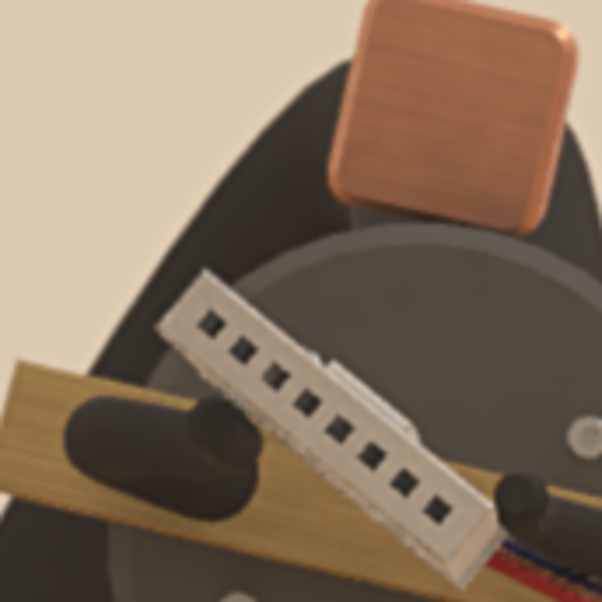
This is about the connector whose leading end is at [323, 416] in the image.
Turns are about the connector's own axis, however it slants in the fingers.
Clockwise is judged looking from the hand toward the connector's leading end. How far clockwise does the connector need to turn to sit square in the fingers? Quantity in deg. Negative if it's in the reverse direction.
+26
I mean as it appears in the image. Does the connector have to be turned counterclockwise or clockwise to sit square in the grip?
Counterclockwise
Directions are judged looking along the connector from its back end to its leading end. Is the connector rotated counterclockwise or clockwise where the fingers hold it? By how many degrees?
Counterclockwise, 26°
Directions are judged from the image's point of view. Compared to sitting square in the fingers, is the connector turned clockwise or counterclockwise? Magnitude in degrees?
Clockwise, 26°
